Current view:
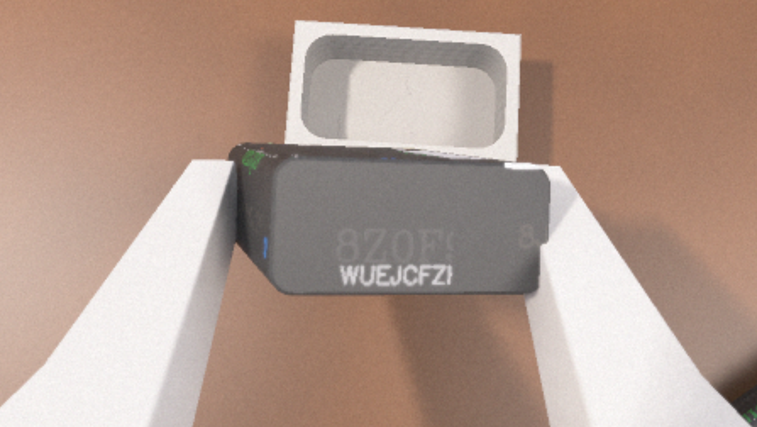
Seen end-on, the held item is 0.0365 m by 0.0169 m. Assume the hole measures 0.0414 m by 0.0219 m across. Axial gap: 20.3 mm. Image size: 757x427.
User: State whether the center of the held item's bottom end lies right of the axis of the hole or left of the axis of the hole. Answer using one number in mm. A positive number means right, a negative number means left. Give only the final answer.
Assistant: -14
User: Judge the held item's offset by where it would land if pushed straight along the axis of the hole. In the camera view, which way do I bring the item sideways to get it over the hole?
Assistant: To the right
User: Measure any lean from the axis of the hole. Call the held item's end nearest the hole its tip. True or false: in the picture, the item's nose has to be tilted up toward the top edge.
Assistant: False
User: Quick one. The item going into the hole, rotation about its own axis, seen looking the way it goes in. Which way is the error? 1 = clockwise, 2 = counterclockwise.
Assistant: 2
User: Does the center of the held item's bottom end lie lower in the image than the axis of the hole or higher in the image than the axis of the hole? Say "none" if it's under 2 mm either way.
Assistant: Lower
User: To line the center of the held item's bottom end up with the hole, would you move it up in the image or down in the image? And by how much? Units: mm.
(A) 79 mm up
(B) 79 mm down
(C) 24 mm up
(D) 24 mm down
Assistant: C
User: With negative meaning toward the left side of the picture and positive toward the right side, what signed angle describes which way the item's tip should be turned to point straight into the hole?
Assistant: +15°
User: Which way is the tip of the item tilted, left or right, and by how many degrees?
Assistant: Left, 15 degrees
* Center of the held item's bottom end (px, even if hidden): x=329, y=193
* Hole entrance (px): x=404, y=90
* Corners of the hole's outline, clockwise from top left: x=307, y=32, x=508, y=45, x=504, y=150, x=298, y=136
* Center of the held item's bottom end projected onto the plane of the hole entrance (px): x=334, y=207
